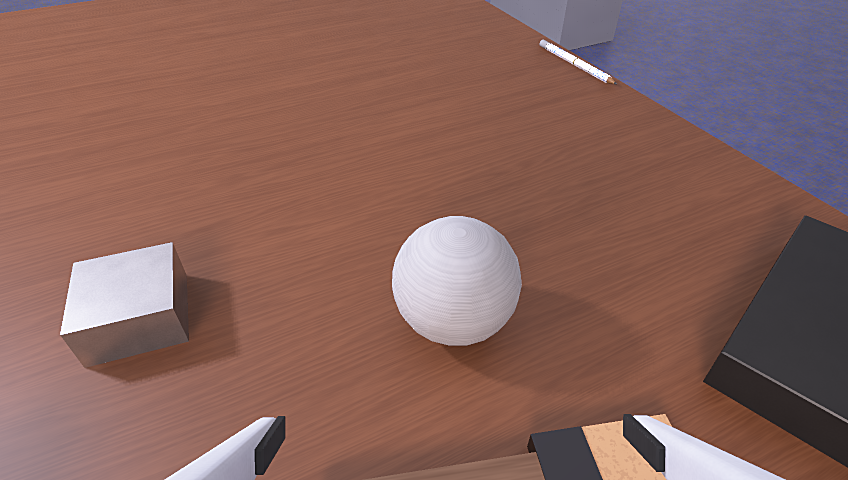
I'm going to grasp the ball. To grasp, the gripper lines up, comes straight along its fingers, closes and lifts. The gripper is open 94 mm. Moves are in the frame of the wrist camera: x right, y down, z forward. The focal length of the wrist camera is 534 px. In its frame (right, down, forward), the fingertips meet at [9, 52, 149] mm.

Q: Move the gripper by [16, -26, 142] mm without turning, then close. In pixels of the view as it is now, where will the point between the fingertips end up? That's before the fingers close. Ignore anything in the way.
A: [469, 288]

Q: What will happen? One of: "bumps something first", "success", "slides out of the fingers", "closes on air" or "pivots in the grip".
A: success

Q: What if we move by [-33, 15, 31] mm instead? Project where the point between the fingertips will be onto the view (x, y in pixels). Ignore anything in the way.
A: [351, 438]
